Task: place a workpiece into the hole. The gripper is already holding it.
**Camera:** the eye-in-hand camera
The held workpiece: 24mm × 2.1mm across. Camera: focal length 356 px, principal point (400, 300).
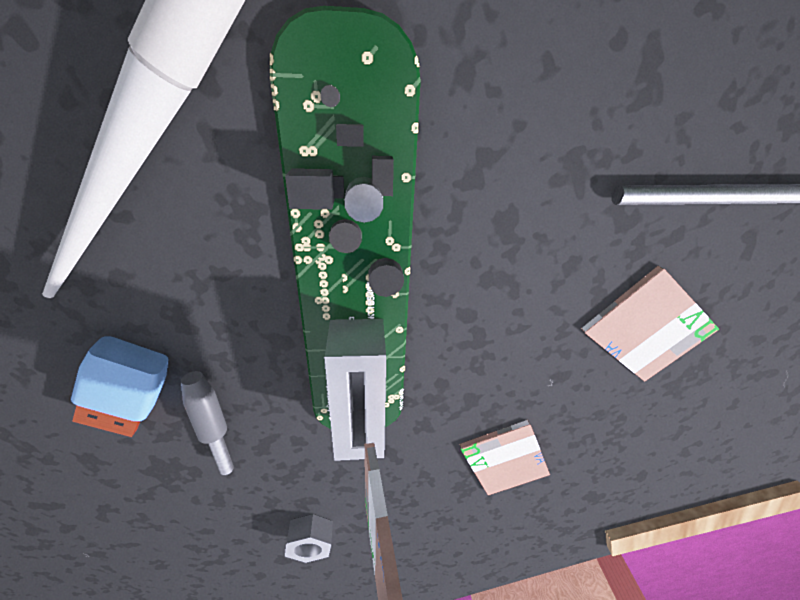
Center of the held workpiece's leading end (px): (369, 476)
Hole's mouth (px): (357, 413)
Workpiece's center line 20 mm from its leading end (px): (385, 582)
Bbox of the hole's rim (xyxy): [348, 372, 366, 448]
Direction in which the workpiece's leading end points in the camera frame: [-0.21, -0.53, 0.82]
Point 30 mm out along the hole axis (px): (354, 557)
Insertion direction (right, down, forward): [-0.09, -0.52, 0.85]
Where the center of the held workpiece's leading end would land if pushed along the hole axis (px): (369, 435)
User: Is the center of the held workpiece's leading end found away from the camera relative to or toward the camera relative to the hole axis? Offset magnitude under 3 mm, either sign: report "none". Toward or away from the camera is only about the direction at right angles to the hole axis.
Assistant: Away
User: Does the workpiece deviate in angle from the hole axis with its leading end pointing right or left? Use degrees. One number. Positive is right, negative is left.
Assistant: -7.5
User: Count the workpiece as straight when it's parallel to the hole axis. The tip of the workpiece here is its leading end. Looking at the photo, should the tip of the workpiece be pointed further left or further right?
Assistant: It should be pointed further right.
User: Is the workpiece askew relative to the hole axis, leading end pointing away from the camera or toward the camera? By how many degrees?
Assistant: Toward, 1.3°
